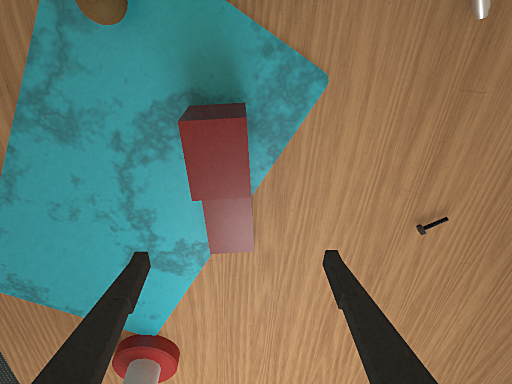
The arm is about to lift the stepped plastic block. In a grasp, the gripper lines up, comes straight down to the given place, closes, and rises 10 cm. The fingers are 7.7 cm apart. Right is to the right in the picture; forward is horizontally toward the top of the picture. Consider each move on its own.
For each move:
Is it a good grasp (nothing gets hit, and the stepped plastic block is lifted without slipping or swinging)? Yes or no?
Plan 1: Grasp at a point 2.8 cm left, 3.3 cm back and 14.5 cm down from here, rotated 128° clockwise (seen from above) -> No
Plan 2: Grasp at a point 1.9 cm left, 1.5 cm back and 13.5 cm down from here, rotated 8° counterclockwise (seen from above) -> Yes
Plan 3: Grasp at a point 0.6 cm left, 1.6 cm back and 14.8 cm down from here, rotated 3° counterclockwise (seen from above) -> Yes
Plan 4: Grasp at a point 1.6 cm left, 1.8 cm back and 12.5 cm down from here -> Yes
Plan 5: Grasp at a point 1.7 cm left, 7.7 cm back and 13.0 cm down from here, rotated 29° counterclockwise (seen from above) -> No
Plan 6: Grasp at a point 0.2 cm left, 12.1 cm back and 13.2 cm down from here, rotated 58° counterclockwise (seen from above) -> No
